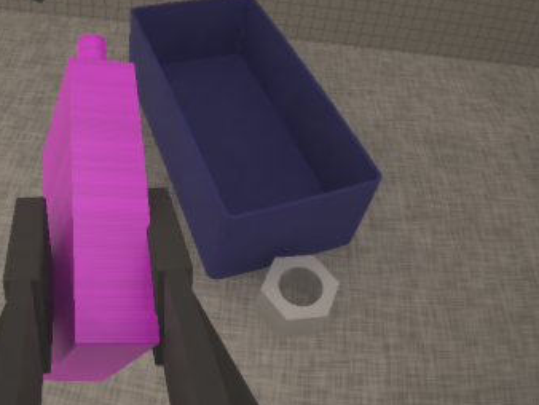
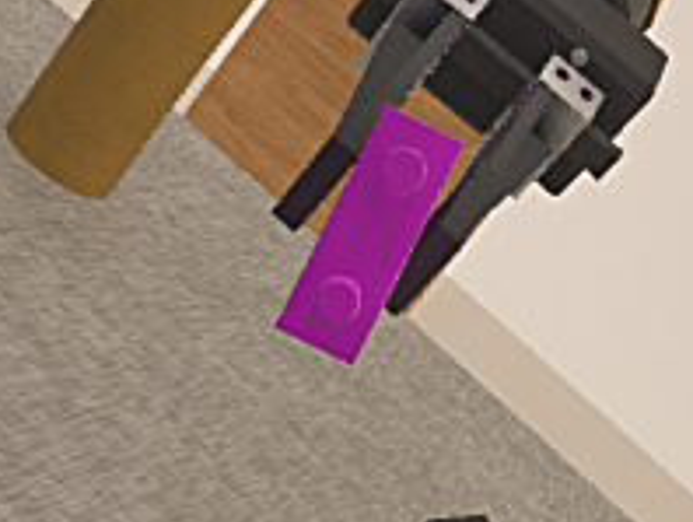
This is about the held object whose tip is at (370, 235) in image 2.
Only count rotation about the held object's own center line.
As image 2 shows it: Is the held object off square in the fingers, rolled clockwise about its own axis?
No
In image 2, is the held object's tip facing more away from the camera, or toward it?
Toward
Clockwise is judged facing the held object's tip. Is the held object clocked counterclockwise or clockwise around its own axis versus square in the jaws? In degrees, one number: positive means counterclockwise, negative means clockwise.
13
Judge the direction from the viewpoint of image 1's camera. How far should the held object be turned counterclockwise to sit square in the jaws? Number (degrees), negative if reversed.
13
